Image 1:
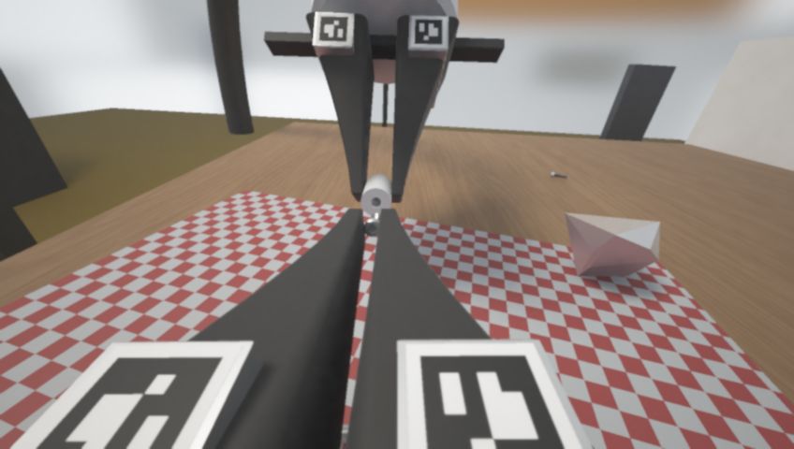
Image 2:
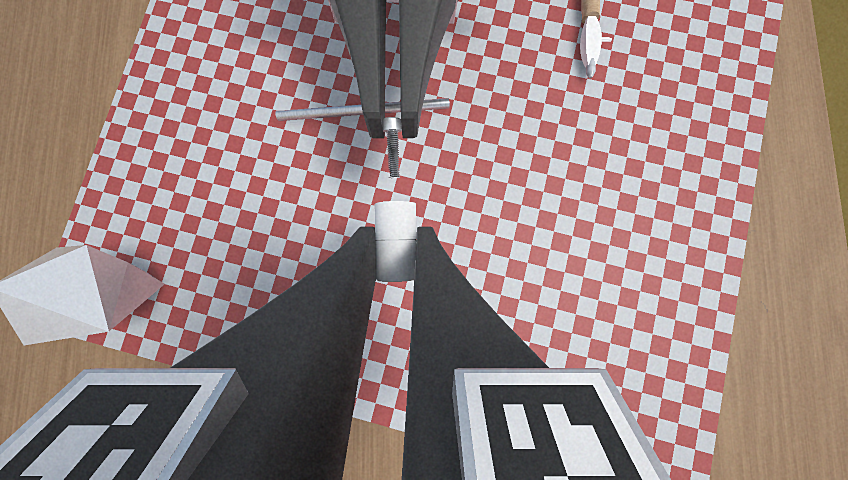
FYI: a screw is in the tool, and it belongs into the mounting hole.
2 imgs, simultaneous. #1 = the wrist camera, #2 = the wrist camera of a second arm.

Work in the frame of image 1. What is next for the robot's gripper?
Tilt the screw's tail end 11° farther from the camera, pivoting on its tip. Shift the screw 1 mm left and 3 mm closer to the camera. Then slide it straight in.
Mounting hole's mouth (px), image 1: (376, 202)
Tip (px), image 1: (375, 217)
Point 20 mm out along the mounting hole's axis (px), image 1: (372, 221)
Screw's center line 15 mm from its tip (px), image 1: (373, 226)
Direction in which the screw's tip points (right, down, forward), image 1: [-0.01, -0.23, 0.97]
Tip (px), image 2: (394, 178)
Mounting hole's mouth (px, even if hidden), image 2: (395, 204)
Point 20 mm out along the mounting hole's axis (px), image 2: (394, 142)
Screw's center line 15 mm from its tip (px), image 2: (392, 130)
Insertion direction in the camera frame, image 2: [0.02, 1.00, -0.02]
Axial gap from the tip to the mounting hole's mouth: 9 mm
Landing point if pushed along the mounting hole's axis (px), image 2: (394, 205)
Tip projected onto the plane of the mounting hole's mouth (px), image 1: (377, 209)
